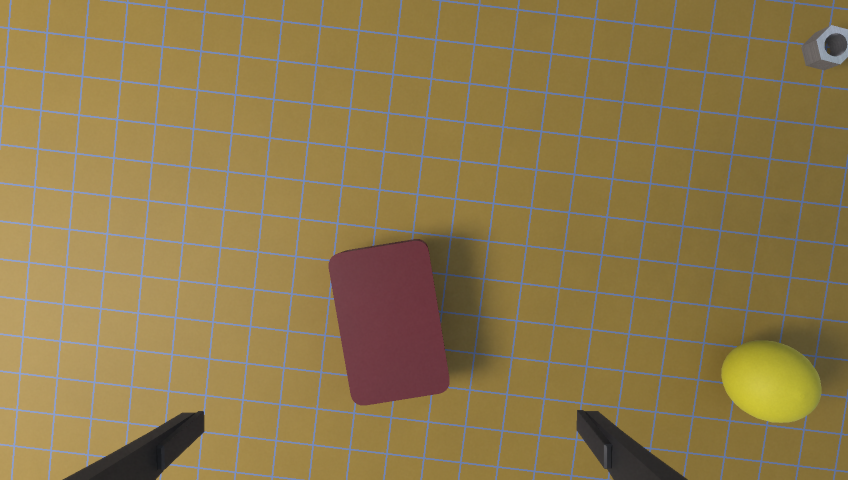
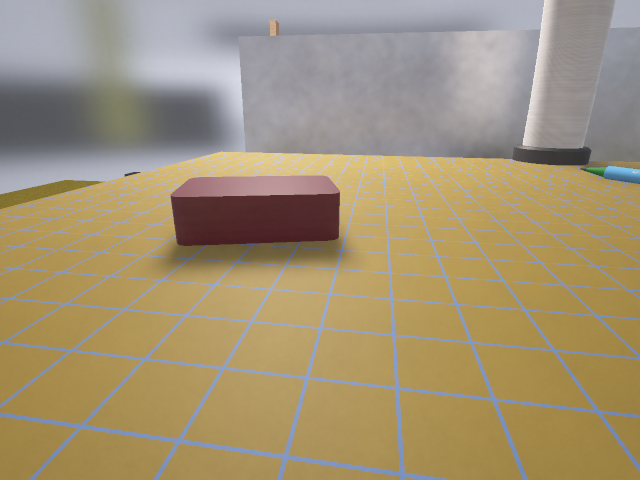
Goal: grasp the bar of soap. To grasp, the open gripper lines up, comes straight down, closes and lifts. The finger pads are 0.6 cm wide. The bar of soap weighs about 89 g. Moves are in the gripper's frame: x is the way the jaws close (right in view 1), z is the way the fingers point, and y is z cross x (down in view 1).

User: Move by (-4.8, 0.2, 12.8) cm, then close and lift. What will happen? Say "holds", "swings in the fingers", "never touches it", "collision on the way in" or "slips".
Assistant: collision on the way in
